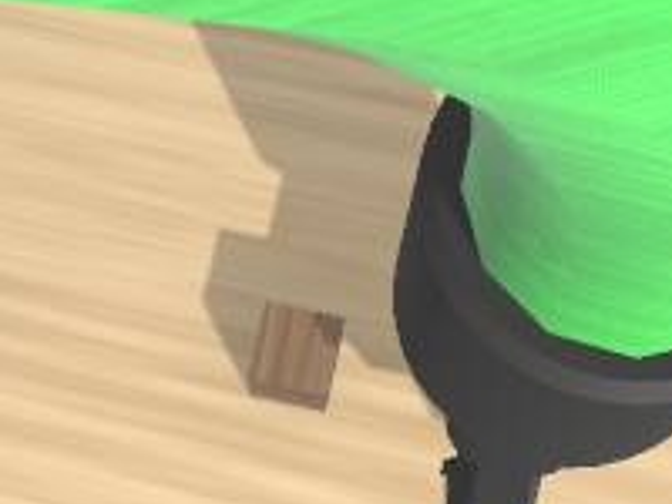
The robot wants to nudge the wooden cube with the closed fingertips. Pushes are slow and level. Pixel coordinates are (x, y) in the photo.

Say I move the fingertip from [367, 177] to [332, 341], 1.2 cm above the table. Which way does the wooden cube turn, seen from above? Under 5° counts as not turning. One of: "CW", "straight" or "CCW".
CW
